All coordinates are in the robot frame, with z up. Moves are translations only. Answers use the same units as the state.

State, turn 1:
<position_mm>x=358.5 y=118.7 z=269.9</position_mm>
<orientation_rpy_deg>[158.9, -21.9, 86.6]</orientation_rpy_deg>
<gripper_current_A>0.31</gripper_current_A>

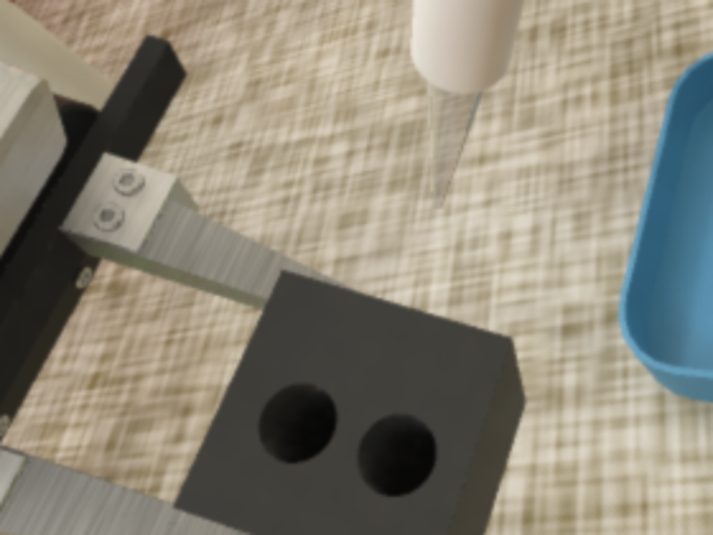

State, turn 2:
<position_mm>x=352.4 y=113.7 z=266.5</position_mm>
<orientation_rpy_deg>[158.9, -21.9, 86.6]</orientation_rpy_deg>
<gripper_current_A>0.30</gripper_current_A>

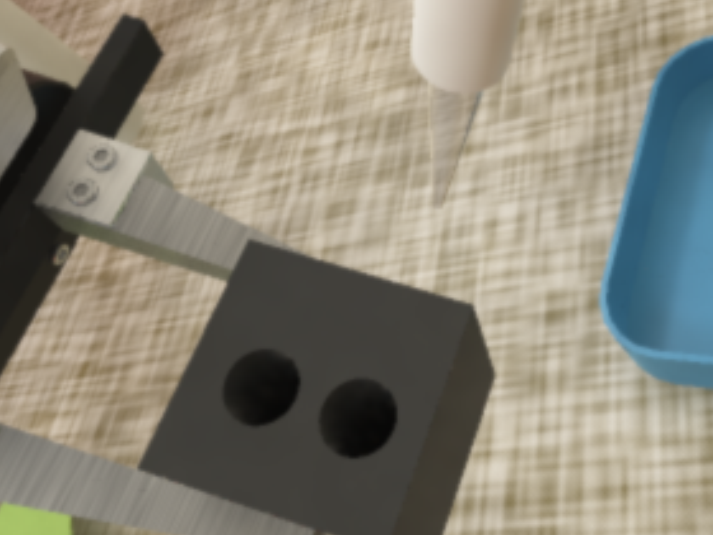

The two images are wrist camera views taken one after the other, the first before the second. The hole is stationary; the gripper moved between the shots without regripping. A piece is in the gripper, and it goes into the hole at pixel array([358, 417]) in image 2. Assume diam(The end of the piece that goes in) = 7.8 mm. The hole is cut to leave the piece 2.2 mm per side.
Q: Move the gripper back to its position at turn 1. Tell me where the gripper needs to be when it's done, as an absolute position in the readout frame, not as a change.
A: x=358.5 y=118.7 z=269.9
